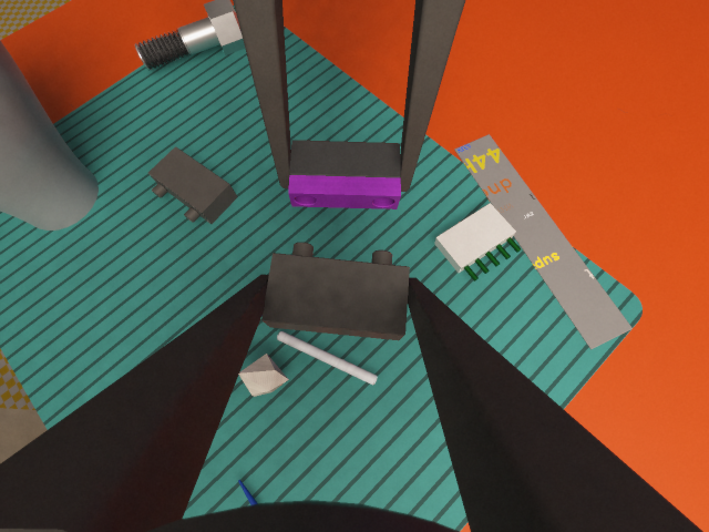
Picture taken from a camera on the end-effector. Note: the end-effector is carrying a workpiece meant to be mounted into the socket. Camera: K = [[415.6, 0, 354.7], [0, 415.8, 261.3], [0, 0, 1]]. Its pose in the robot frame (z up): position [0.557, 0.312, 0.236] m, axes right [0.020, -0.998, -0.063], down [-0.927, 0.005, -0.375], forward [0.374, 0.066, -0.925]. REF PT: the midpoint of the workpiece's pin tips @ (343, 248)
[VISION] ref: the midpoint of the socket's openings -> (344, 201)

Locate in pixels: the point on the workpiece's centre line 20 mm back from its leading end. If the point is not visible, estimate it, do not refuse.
(337, 298)
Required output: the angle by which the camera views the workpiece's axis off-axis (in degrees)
71
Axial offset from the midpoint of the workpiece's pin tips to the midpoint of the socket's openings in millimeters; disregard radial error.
18.8 mm
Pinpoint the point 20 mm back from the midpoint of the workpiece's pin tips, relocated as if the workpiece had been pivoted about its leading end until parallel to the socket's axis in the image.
(342, 298)
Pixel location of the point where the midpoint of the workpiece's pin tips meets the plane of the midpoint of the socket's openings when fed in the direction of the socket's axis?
(344, 205)
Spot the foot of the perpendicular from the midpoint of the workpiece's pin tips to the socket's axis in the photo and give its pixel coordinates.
(343, 246)
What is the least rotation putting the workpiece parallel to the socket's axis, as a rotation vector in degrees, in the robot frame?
[0, -1, 5]
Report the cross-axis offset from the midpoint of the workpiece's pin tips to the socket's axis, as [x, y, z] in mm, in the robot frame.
[-0.3, -0.5, 3.4]
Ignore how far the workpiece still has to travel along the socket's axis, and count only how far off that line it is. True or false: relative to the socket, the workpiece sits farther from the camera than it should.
True
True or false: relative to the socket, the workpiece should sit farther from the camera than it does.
False
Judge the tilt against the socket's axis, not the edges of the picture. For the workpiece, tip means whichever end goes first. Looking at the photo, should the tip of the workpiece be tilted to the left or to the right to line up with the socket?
To the left.
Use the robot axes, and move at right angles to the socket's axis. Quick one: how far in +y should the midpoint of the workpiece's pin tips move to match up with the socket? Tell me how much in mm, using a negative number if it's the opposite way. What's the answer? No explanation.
-0.5
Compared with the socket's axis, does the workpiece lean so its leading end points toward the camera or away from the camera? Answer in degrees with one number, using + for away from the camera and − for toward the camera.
0
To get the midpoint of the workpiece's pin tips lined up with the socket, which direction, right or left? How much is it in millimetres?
0.1 mm right
